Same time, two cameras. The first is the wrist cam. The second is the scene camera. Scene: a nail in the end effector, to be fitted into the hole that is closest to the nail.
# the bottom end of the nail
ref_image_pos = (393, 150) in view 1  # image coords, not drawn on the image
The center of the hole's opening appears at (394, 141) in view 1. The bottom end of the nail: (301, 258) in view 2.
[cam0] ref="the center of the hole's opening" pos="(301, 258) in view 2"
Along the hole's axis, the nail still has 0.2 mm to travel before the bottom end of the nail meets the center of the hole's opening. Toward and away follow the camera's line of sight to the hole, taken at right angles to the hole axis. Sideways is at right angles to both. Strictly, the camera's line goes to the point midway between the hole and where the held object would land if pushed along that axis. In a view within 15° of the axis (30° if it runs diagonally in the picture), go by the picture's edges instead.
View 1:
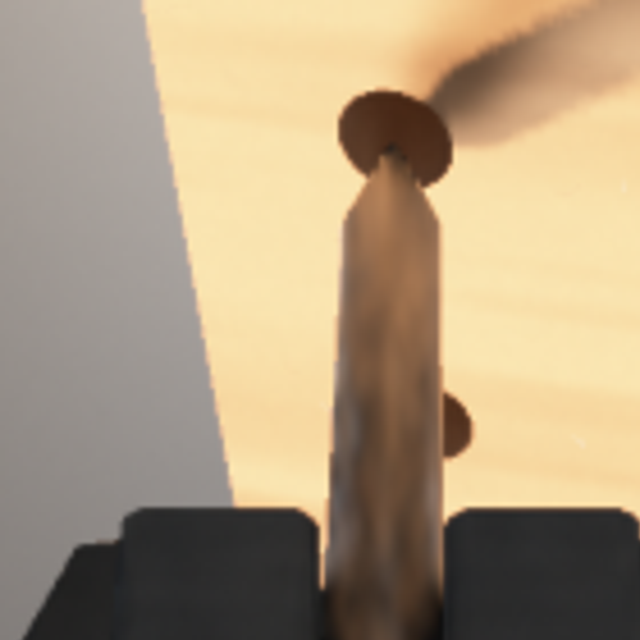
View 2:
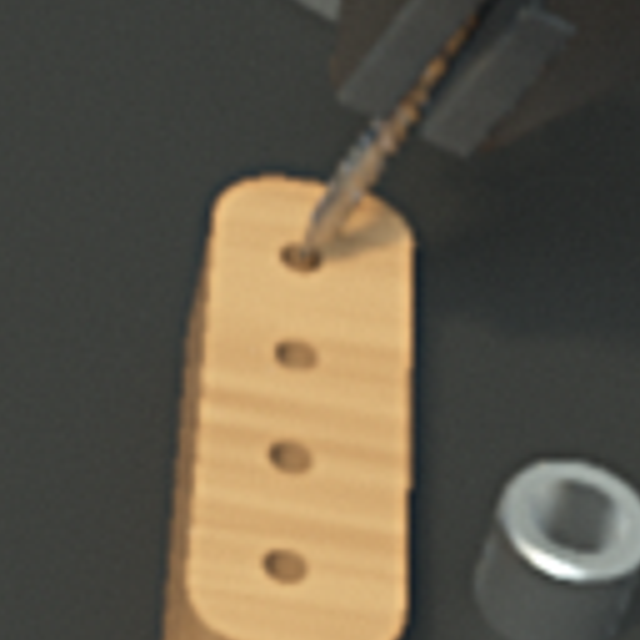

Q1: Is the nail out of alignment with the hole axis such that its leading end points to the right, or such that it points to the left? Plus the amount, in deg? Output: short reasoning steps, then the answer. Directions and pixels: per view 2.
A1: Leading end at (301, 258)
30 mm back along its center line: (408, 98)
If it were straight, that would be at (344, 90)
The difference has a component of 64.9 px to the right
At about 7.95 px/mm, that's 64.9 / 7.95 = 8.2 mm
Its back end leans asin(8.2 / 30) = 16° that way, so its leading end points to the left
Final answer: 16 degrees left
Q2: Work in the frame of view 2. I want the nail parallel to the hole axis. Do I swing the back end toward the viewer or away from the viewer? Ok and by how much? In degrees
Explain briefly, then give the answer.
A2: If it were straight, the nail would be seen about 47° from end-on
It's seen about 54° from end-on
Its back end leans 54 - 47 = 7° away from the viewer, so its leading end points toward the viewer
Final answer: 7 degrees toward
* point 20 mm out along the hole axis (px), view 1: (257, 421)
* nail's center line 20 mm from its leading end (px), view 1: (387, 415)
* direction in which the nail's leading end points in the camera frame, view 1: [0.00, -0.70, 0.72]
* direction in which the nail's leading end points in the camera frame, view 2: [-0.36, 0.66, 0.65]
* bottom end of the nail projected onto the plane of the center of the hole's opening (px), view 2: (300, 260)
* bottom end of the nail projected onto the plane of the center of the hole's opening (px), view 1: (394, 147)
